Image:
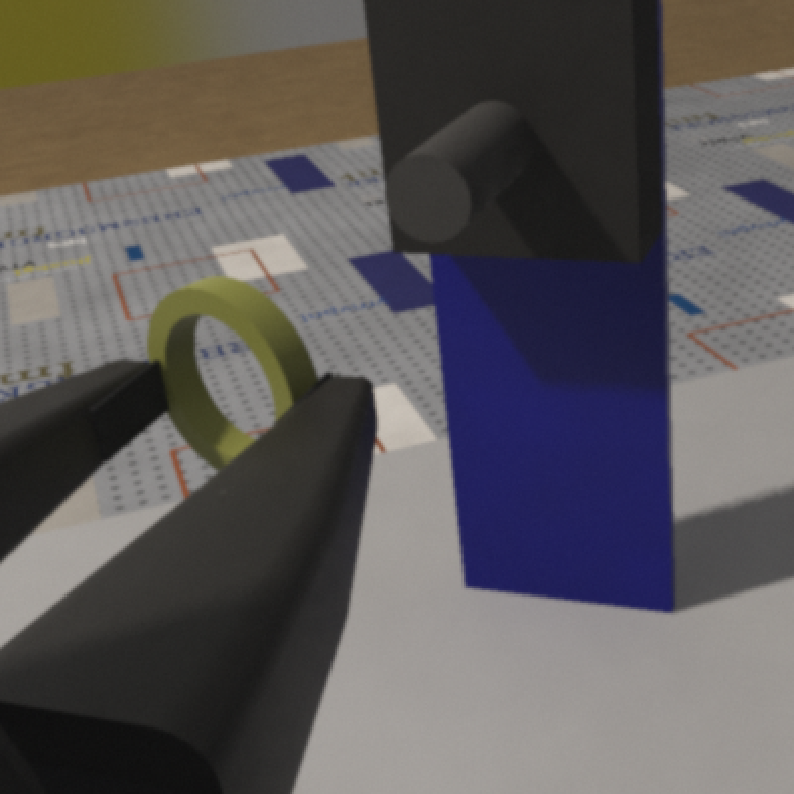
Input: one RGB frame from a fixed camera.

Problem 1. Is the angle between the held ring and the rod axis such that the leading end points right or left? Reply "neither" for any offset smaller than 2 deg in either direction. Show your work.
Leading end at [248, 373]
10 mm back along its center line: [200, 397]
If it were straight, that would be at [216, 400]
The difference has a component of 18.4 px left
At about 5.92 px/mm, that's 18.4 / 5.92 = 3.1 mm
Its rear end leans asin(3.1 / 10) = 18° that way, so its leading end points right
Final answer: right
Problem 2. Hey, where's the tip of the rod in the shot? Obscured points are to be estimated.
[427, 199]
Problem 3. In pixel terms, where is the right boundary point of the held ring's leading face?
[323, 400]
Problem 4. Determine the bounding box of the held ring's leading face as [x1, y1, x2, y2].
[177, 275, 324, 465]
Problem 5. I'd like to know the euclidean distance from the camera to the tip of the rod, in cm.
28.8 cm
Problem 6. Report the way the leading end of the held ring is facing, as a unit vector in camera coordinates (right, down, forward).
[0.58, -0.39, 0.72]
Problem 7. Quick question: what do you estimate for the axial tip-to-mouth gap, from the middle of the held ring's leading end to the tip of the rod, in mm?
88.3 mm
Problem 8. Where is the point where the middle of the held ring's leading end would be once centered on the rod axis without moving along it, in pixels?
[226, 369]
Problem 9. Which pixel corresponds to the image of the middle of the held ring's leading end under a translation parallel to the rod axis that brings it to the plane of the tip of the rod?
[443, 201]
